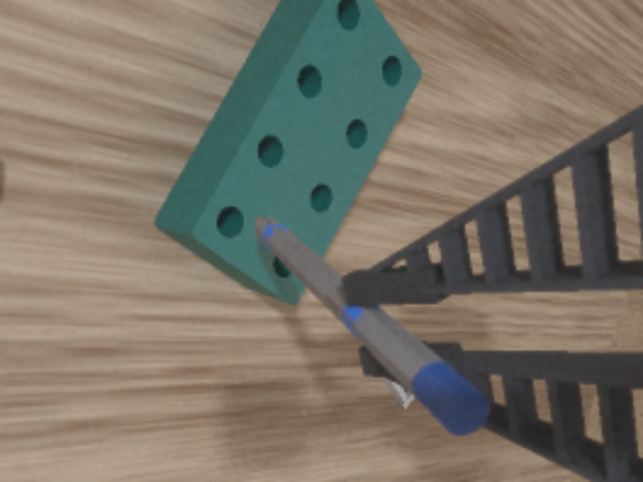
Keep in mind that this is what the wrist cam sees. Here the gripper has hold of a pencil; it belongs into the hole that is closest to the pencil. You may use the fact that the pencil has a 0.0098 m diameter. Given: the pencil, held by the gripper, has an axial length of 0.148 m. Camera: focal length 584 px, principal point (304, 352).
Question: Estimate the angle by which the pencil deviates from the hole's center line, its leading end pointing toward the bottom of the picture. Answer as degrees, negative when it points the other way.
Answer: -11
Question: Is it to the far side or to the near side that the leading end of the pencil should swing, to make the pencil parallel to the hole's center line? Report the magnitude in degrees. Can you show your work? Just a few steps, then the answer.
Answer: Leading end at (256, 219)
50 mm back along its center line: (298, 257)
If it were straight, that would be at (337, 235)
The difference has a component of 28.8 px to the near side
At about 2.31 px/mm, that's 28.8 / 2.31 = 12.5 mm
Its tail end leans asin(12.5 / 50) = 14° that way, so its leading end points to the far side
Answer: Near side, 14°
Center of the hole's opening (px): (230, 222)
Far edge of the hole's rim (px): (243, 224)
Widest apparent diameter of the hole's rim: 32 px
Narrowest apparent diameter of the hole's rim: 27 px
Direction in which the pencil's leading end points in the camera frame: [-0.34, -0.44, 0.83]
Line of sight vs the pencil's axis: 22°
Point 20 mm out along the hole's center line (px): (256, 227)
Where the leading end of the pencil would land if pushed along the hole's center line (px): (235, 215)
